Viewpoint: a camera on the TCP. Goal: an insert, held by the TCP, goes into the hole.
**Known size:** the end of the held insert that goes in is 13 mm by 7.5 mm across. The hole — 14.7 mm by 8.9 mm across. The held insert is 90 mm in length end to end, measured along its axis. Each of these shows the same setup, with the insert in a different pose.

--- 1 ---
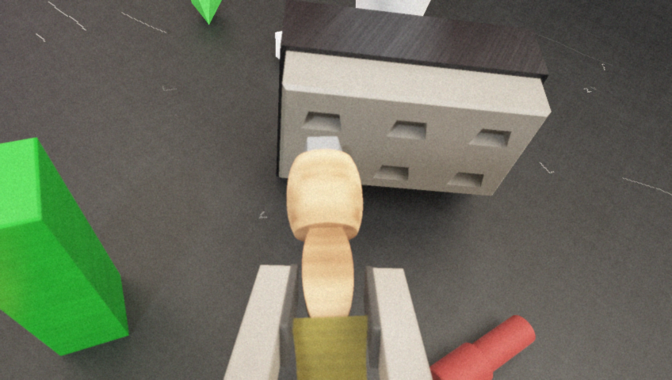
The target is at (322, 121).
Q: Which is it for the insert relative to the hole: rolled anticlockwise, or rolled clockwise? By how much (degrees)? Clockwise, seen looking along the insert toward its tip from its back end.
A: 5.9° anticlockwise
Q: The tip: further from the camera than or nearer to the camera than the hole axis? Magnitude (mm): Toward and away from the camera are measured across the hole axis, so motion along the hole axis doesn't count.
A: 6 mm nearer
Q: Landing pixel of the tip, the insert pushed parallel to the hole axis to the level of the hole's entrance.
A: (324, 110)

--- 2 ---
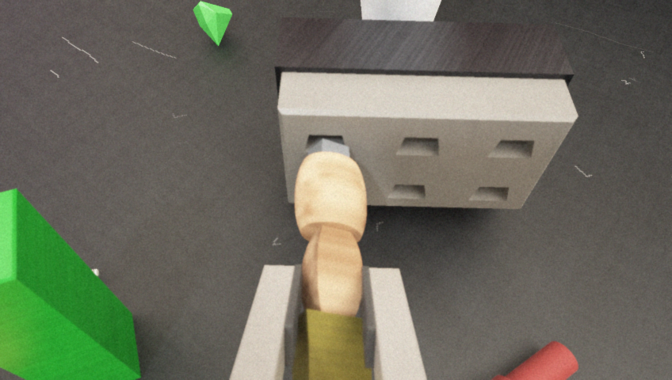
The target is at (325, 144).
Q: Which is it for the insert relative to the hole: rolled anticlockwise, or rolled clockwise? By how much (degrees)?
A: 25.1° clockwise
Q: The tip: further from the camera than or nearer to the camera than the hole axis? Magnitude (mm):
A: 1 mm further
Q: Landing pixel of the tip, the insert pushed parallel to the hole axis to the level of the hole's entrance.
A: (330, 146)

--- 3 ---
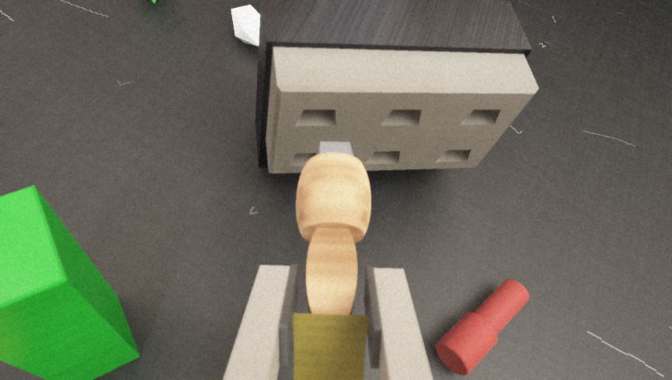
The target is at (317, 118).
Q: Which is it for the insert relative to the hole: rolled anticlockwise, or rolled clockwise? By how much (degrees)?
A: 8.6° anticlockwise
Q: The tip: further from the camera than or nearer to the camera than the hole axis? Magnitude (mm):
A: 1 mm further
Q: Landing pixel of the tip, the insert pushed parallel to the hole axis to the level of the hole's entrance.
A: (329, 117)

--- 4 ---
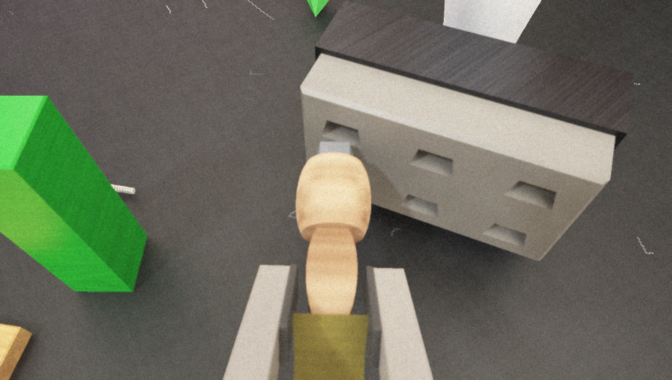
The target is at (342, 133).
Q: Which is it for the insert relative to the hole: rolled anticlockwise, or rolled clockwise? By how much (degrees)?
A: 0.7° clockwise
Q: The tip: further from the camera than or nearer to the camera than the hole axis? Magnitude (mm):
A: 3 mm further
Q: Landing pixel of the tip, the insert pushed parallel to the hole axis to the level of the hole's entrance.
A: (339, 139)

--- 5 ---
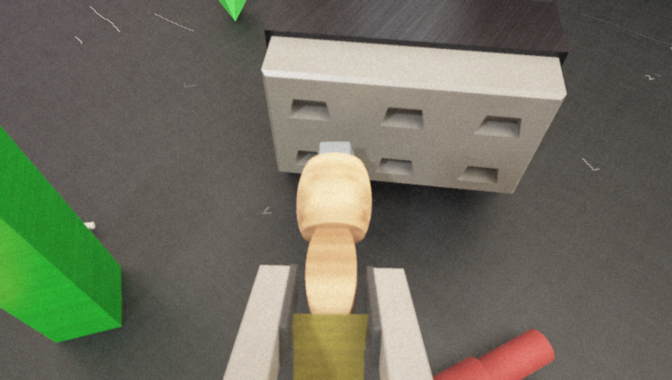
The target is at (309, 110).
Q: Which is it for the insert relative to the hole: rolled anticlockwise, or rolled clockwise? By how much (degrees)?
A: 2.3° anticlockwise
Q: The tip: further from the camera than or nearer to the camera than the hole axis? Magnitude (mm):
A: 5 mm further
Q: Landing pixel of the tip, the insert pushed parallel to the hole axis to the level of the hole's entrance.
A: (338, 126)
